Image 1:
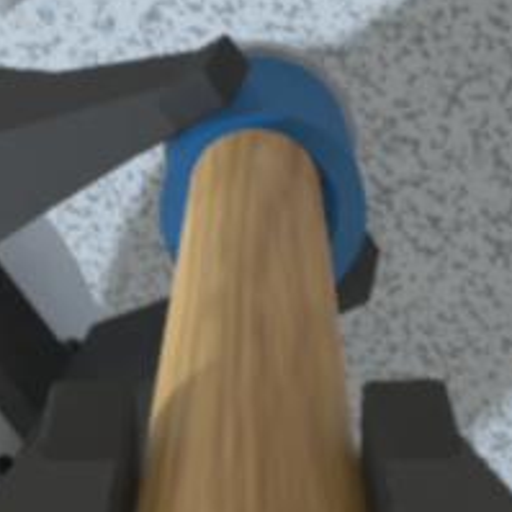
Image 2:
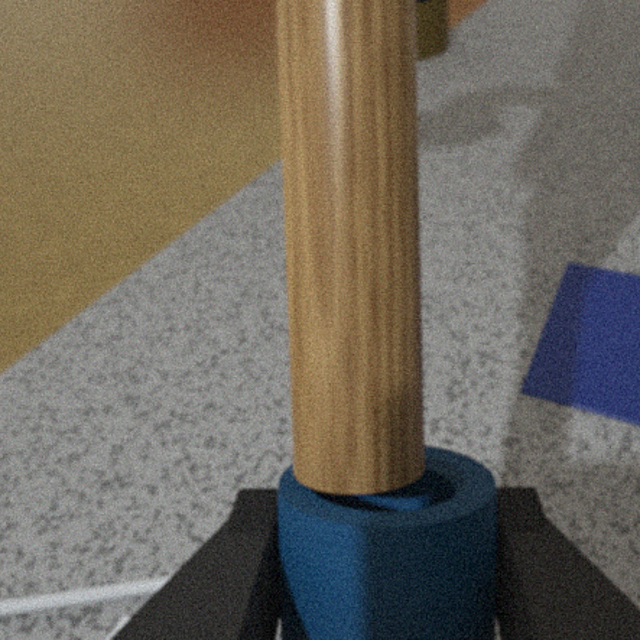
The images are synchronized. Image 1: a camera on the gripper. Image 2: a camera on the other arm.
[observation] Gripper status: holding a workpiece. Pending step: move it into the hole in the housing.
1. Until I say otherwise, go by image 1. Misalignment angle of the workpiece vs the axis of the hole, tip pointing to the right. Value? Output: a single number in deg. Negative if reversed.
1

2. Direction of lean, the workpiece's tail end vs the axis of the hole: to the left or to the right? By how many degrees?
1 deg left

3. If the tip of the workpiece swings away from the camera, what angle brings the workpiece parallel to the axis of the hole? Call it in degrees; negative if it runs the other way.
-1

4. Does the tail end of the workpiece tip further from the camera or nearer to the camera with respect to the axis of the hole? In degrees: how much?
1 deg nearer

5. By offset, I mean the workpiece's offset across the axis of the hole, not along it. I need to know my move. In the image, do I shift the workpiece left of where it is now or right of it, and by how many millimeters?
Right of it, 1.0 mm

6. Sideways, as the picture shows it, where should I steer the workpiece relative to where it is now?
Further right

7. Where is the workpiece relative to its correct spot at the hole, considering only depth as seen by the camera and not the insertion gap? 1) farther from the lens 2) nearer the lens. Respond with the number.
2

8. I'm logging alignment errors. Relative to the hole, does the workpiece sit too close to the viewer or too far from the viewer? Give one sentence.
It sits too close to the viewer.
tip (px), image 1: (254, 190)
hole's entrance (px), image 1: (263, 213)
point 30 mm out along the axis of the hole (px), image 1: (268, 318)
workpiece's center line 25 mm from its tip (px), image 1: (253, 270)
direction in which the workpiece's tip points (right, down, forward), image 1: [0.03, -0.18, 0.98]
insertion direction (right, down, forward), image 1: [0.02, -0.19, 0.98]
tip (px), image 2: (359, 466)
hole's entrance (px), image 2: (386, 477)
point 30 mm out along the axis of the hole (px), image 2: (385, 247)
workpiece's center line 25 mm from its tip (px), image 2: (354, 278)
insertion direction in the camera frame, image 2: [0.01, 1.00, 0.07]
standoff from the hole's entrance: 1.1 mm
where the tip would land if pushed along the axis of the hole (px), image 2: (359, 474)
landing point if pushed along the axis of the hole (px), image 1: (254, 188)
